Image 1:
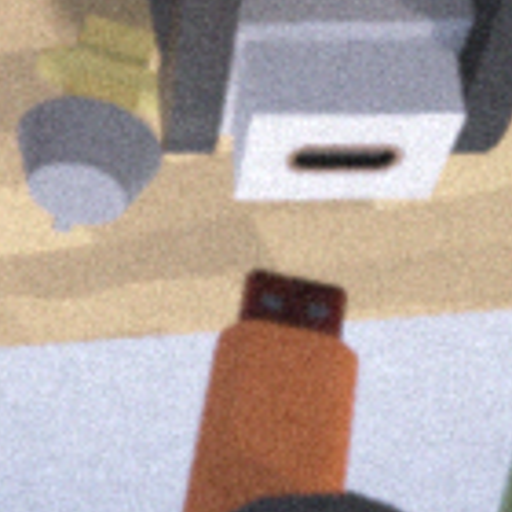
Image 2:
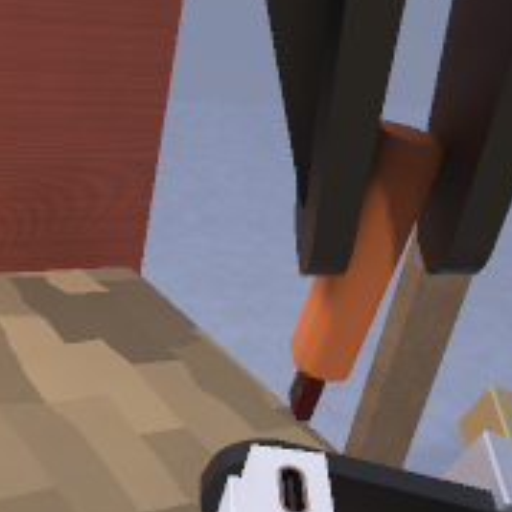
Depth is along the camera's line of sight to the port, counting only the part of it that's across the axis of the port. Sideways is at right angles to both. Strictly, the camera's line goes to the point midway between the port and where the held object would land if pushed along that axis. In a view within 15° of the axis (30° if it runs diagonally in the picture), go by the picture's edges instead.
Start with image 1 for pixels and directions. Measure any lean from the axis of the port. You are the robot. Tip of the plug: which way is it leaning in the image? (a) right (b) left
a

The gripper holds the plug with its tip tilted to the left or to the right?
The tip is tilted to the right.

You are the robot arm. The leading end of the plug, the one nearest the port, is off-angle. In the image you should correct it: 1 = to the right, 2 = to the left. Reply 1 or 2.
2

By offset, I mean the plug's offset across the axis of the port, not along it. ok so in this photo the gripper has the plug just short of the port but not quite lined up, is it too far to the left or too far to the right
too far to the left

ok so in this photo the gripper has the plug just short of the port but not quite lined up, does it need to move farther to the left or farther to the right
farther to the right

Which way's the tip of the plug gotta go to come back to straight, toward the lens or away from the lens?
Toward

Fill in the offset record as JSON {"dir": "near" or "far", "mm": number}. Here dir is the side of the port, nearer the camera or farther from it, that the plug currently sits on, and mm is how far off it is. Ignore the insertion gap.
{"dir": "far", "mm": 1}

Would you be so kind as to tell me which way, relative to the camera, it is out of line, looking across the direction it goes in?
Away from the camera

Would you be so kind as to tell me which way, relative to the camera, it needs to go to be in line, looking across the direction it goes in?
Toward the camera
